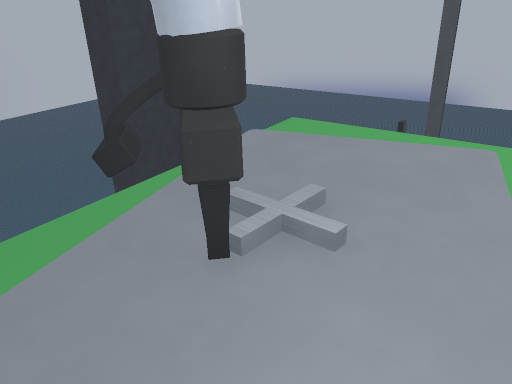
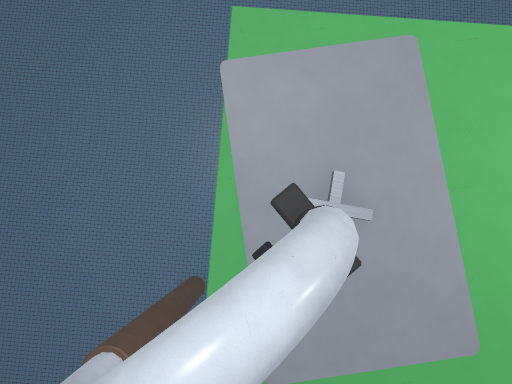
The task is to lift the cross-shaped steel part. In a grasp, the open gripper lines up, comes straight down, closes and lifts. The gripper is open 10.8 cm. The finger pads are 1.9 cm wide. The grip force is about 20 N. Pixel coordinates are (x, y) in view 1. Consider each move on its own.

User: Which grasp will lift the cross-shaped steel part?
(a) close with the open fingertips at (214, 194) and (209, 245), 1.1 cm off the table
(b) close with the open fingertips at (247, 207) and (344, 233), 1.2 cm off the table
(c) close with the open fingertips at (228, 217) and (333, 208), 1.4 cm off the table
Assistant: (c)

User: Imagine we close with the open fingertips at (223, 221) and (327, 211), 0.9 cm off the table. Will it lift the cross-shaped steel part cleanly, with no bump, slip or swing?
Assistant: Yes.

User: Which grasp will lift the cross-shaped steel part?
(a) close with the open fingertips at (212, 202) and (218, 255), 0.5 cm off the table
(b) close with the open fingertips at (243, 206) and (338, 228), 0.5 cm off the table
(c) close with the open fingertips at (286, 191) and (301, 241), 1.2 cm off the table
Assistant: (c)
